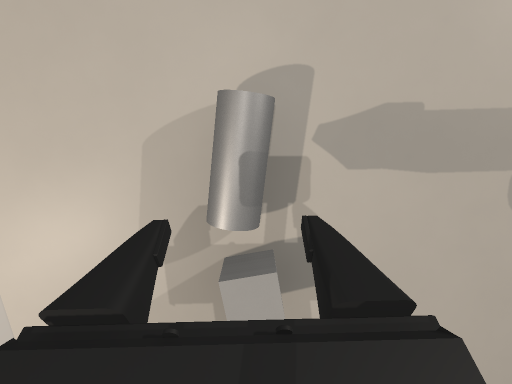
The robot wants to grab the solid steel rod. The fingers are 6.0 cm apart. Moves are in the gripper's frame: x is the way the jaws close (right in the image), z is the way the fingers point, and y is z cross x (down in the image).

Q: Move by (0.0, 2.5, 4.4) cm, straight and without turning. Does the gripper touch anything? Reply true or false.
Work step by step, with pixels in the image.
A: Path of the gripper's tip: (235, 223) to (240, 199)
Height above the table: 8.2 cm to 3.1 cm
Nothing is in the way.
Answer: false
